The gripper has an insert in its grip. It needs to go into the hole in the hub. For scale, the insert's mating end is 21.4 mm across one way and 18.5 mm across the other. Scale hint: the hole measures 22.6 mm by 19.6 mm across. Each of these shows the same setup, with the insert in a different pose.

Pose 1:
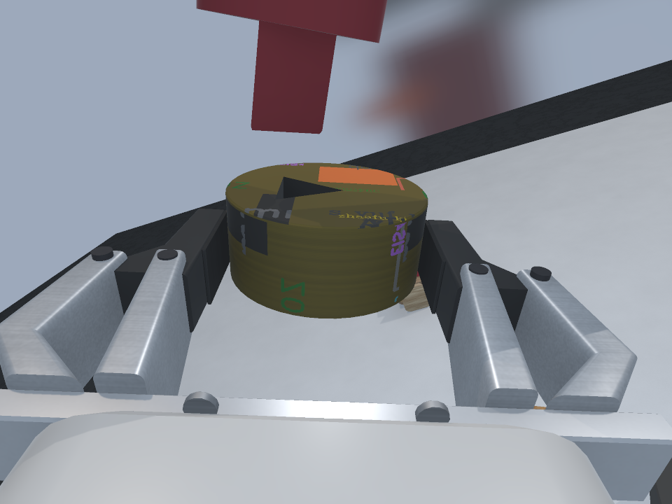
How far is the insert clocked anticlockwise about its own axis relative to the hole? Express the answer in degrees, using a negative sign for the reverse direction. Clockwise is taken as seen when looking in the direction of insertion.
0
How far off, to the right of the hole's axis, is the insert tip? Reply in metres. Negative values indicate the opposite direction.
-0.007
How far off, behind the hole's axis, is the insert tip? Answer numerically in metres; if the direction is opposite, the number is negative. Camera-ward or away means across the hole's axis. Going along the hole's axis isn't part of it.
0.001
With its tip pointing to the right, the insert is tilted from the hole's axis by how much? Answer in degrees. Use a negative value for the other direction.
-6
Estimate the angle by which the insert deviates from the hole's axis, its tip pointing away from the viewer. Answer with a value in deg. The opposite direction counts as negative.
1
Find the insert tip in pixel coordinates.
(278, 127)
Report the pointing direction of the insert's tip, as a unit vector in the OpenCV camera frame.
[-0.17, 0.88, 0.44]

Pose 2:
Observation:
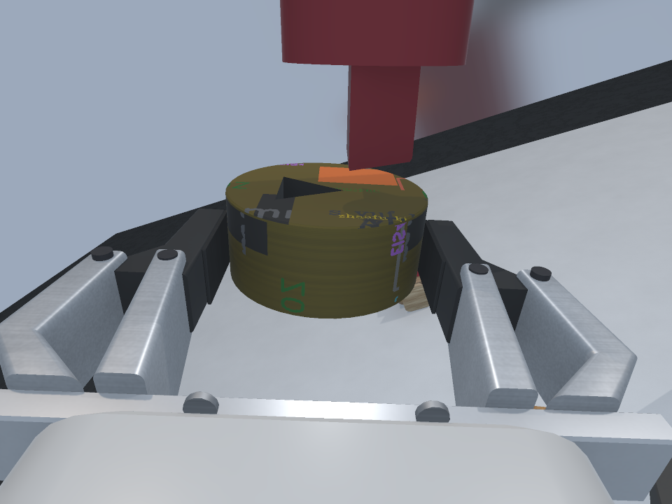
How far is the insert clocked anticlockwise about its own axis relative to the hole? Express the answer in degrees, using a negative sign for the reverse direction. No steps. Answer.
0
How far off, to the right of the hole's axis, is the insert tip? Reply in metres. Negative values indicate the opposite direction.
0.020
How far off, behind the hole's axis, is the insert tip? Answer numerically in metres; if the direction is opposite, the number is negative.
-0.004
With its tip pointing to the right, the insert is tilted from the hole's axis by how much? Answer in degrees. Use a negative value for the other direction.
2
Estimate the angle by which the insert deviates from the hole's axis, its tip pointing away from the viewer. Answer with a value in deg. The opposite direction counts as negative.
0
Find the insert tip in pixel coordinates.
(368, 161)
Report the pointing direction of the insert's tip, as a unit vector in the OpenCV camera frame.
[-0.01, 0.89, 0.45]

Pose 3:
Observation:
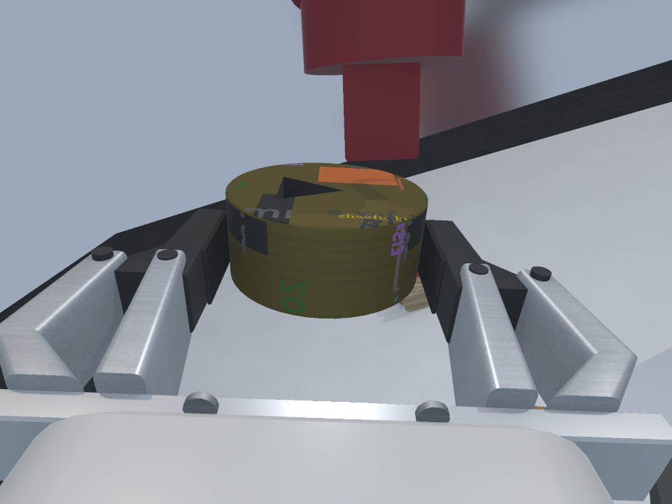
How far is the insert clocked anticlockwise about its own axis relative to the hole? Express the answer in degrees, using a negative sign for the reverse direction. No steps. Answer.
-28
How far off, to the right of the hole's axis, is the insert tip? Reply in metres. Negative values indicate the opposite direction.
0.023
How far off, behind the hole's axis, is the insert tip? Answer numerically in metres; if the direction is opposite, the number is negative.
0.004
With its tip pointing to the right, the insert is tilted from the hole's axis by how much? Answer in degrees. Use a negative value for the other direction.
5
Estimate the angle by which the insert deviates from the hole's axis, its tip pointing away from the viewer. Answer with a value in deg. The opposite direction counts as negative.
-10
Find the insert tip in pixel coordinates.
(379, 158)
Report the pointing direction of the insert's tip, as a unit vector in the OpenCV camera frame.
[0.04, 0.96, 0.27]

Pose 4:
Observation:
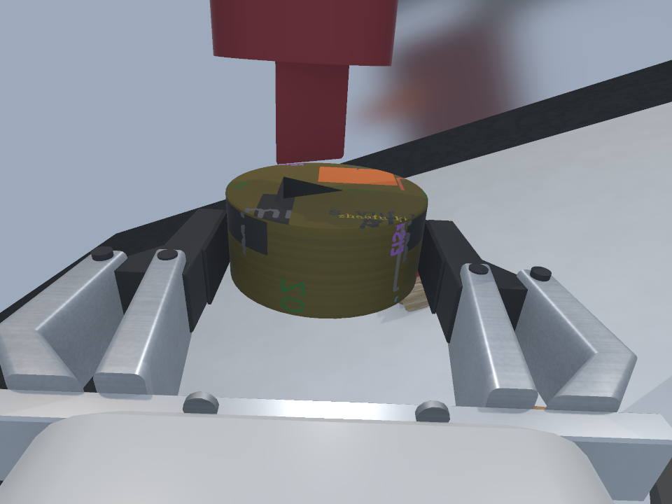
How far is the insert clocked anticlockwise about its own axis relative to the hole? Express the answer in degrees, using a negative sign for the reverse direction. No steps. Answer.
0
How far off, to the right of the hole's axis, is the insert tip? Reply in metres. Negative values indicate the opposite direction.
0.000
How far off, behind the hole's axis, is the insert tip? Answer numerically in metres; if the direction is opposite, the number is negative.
0.000
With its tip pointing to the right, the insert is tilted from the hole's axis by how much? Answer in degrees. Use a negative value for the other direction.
0
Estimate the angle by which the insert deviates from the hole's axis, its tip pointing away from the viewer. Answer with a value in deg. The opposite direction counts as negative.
0
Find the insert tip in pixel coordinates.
(301, 156)
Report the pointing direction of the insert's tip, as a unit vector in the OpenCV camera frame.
[-0.05, 0.89, 0.44]

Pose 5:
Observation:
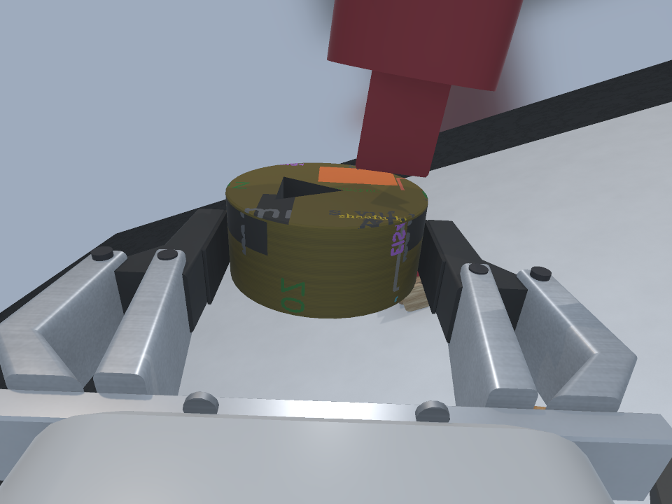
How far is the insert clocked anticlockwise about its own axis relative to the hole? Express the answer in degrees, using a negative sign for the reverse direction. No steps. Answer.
-25
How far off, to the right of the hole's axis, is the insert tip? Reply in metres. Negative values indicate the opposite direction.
0.026
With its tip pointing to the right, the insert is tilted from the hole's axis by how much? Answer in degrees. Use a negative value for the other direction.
-6
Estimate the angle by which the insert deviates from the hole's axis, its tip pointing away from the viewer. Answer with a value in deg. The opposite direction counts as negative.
0
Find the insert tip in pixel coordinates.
(387, 167)
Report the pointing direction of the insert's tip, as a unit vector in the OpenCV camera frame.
[-0.15, 0.89, 0.44]

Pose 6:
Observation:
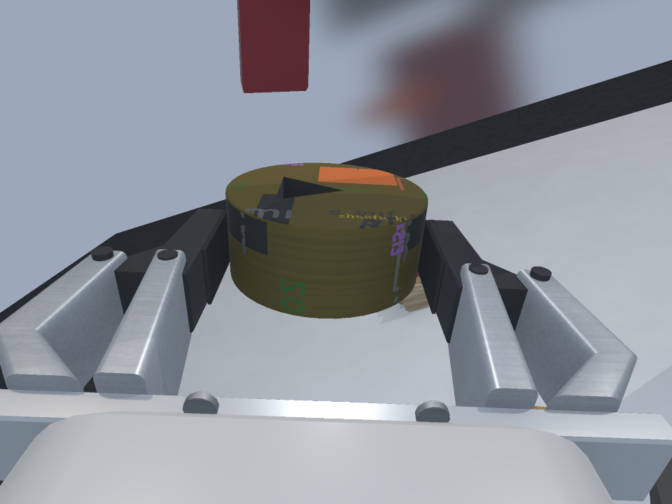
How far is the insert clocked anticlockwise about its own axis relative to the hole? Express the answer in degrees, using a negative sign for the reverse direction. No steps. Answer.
12
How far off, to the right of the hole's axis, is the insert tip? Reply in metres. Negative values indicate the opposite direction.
-0.011
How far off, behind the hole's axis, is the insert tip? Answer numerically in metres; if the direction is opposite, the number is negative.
0.003
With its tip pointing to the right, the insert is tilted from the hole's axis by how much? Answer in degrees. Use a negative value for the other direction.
0
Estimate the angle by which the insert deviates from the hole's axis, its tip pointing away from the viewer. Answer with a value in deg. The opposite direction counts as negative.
0
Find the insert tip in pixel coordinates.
(264, 89)
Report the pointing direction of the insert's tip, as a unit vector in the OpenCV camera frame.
[-0.05, 0.89, 0.44]

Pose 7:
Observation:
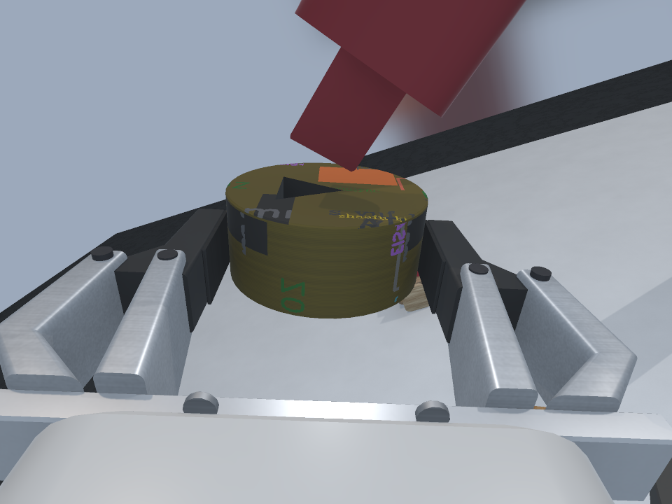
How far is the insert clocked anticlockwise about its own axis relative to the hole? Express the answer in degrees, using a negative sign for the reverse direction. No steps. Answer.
-16
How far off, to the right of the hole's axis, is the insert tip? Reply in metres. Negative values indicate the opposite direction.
0.005
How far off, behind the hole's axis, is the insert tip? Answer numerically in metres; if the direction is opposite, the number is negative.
-0.002
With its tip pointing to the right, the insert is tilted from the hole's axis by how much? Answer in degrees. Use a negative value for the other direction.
-29
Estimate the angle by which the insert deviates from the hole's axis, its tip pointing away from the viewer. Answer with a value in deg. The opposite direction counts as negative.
2
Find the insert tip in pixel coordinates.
(318, 148)
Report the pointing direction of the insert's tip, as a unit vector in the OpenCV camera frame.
[-0.54, 0.75, 0.38]

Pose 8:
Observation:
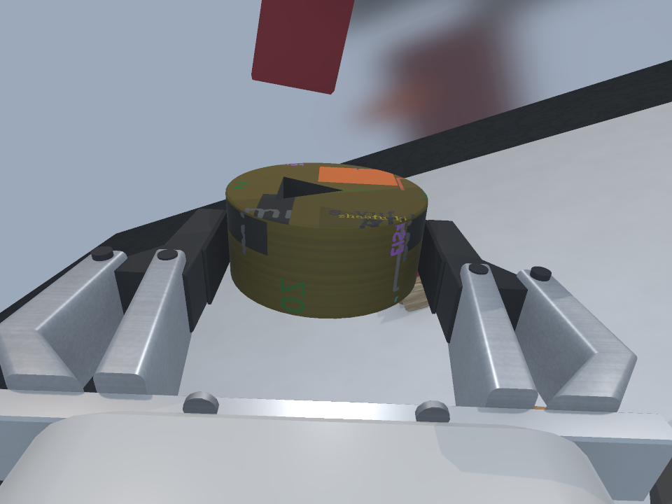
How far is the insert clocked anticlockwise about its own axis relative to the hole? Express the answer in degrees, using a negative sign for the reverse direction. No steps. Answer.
0
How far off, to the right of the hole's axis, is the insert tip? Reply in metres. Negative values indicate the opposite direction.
-0.005
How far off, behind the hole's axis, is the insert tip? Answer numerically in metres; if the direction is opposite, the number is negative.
-0.014
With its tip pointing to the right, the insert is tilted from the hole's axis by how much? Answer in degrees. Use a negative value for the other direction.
-10
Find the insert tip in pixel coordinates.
(283, 82)
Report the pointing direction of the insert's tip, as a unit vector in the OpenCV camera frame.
[-0.23, 0.87, 0.43]
